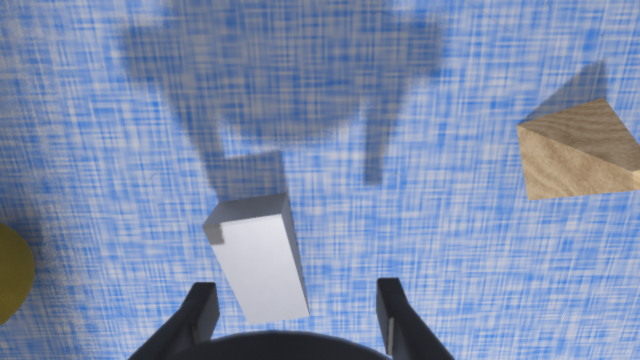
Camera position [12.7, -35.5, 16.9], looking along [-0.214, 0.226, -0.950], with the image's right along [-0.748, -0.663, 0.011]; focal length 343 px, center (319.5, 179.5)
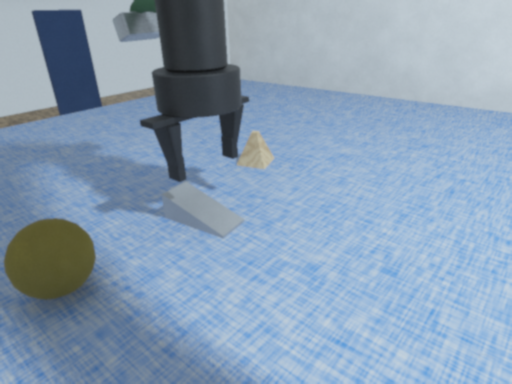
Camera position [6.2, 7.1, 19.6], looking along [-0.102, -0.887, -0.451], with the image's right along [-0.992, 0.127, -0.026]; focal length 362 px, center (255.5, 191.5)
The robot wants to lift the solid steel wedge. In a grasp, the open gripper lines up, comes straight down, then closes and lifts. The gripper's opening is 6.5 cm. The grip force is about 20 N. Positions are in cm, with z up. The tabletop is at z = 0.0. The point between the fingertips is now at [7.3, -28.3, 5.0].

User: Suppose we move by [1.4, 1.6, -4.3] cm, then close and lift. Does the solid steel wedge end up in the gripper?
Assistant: Yes

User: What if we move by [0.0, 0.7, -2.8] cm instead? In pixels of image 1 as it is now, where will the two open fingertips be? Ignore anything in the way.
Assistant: [225, 271] and [356, 268]

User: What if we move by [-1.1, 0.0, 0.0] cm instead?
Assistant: [240, 313] and [395, 309]
